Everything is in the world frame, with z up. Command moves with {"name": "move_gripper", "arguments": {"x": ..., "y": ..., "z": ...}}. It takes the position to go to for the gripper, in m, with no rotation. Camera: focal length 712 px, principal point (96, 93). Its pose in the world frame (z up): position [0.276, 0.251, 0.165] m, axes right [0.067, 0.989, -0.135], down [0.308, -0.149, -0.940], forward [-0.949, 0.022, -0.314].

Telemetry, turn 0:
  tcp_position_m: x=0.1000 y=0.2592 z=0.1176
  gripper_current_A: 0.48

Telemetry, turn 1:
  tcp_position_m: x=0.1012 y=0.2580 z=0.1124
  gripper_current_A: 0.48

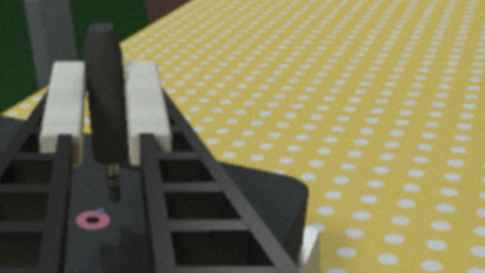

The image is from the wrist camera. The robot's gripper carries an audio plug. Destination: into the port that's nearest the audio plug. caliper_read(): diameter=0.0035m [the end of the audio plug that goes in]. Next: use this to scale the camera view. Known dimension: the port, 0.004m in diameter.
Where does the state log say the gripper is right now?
x=0.1012 y=0.2580 z=0.1124
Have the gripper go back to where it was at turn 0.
{"name": "move_gripper", "arguments": {"x": 0.1000, "y": 0.2592, "z": 0.1176}}
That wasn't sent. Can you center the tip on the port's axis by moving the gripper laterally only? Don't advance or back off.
{"name": "move_gripper", "arguments": {"x": 0.0989, "y": 0.2522, "z": 0.1133}}
